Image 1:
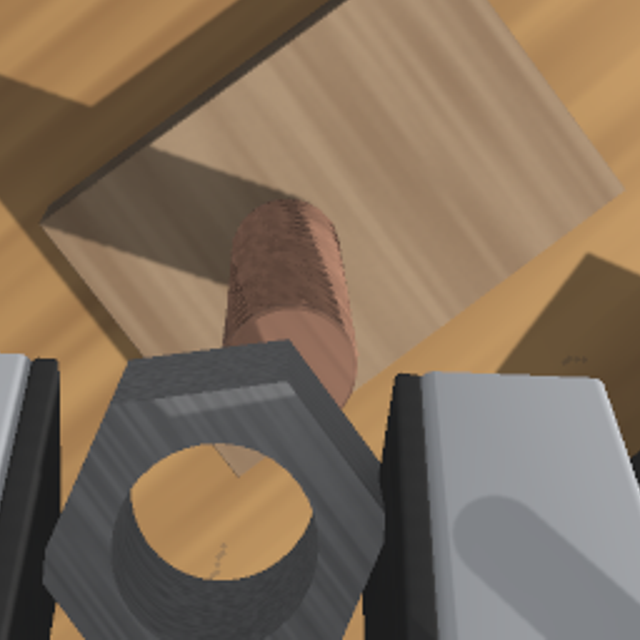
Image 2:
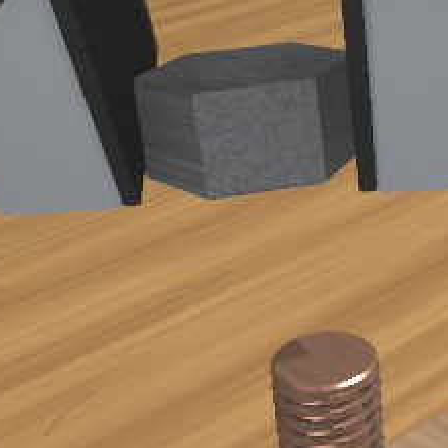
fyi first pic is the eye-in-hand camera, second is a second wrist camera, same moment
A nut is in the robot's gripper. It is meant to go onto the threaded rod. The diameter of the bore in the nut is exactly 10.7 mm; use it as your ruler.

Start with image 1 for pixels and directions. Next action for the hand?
Tilt the nut's back end 6° to the far side, pivoting on its leading end. Move the nut 4.0 mm right and 1.0 mm to the far side. Then guide it straight on.
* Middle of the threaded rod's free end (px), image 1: (289, 371)
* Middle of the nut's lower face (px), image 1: (224, 486)
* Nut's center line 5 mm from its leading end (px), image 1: (219, 520)
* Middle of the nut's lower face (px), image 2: (258, 164)
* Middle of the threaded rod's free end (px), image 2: (324, 357)
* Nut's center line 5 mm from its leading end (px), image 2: (250, 106)
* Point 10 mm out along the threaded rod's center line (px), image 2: (315, 259)
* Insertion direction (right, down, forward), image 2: [0.04, 0.91, 0.41]
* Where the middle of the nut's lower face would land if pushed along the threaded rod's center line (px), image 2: (279, 355)
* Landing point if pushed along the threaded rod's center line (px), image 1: (233, 359)
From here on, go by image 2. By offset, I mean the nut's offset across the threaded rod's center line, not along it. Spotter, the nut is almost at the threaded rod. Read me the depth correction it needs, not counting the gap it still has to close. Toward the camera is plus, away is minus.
+1.2 mm
